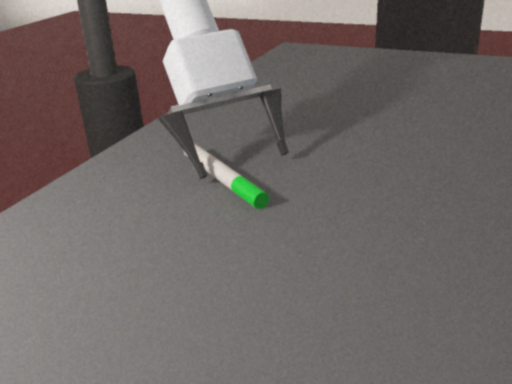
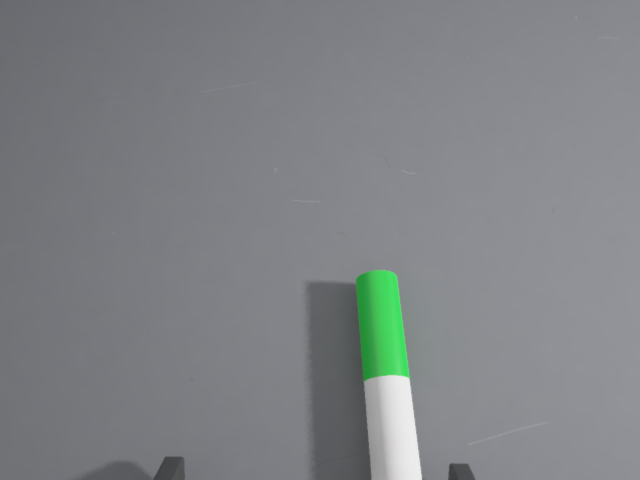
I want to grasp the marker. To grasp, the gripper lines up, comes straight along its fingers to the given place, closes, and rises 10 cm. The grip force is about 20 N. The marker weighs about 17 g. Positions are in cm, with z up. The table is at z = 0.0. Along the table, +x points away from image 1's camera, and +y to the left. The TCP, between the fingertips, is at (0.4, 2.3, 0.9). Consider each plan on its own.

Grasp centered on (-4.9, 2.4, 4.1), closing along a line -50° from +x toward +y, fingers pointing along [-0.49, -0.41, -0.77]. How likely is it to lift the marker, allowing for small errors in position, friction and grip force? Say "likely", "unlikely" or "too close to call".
unlikely

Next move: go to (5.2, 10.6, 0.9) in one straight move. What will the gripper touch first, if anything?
Nothing

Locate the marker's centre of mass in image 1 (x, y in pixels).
(222, 172)

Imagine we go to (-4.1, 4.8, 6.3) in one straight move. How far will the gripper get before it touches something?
All the way

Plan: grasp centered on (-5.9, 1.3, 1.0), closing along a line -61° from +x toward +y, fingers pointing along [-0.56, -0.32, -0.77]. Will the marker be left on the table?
No

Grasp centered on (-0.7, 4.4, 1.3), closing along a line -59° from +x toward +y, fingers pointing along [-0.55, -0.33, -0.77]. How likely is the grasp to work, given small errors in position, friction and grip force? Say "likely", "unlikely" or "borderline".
borderline

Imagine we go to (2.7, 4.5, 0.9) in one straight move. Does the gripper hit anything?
No

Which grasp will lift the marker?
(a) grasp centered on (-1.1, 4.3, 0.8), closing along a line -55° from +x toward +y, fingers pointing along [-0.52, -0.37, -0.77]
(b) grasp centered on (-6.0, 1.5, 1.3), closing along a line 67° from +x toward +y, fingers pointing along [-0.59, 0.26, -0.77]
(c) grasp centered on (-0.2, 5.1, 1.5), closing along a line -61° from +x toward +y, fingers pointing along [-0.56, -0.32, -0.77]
(a)

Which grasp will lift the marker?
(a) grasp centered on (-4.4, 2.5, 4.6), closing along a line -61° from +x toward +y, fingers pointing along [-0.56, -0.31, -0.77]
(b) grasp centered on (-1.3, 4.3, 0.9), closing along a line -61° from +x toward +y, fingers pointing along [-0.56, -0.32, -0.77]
(b)

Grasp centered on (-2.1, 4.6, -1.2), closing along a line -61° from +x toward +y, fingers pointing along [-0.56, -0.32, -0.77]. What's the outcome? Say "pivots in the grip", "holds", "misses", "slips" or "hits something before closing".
hits something before closing
